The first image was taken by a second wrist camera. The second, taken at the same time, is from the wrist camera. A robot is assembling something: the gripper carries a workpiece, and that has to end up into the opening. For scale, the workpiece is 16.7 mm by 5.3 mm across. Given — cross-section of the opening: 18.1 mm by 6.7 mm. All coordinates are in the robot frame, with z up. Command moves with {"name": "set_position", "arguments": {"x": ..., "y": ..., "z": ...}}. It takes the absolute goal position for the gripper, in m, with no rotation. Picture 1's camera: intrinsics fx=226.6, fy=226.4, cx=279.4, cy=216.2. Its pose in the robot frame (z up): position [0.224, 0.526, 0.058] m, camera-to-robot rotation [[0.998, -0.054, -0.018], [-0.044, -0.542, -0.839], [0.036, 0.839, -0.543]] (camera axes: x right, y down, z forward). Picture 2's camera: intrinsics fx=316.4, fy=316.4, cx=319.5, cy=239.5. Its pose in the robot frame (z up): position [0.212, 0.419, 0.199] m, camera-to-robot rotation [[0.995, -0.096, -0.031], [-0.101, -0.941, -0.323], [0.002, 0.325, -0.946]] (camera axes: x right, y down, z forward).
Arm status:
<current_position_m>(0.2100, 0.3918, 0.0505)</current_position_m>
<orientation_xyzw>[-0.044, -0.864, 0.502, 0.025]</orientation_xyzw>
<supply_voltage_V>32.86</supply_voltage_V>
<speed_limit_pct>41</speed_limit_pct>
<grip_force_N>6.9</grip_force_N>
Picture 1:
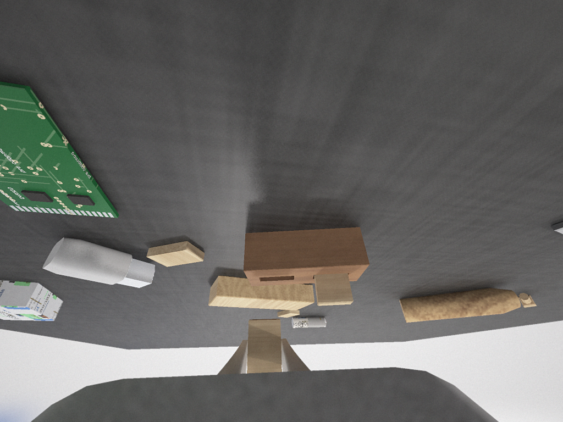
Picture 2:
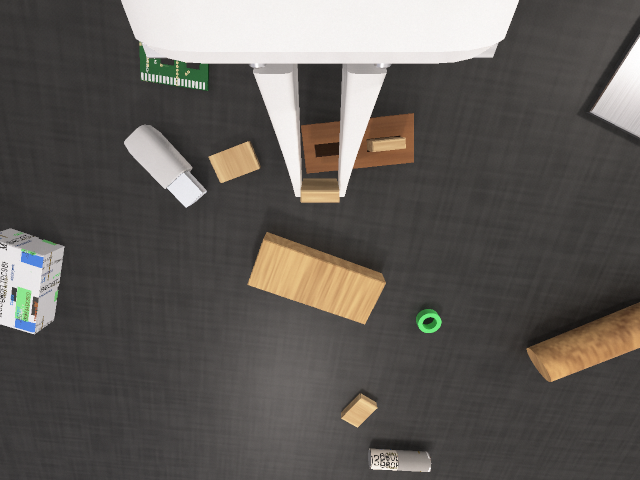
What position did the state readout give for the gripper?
(0.2100, 0.3918, 0.0505)
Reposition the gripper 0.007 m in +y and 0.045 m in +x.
{"name": "set_position", "arguments": {"x": 0.2550, "y": 0.3988, "z": 0.0505}}
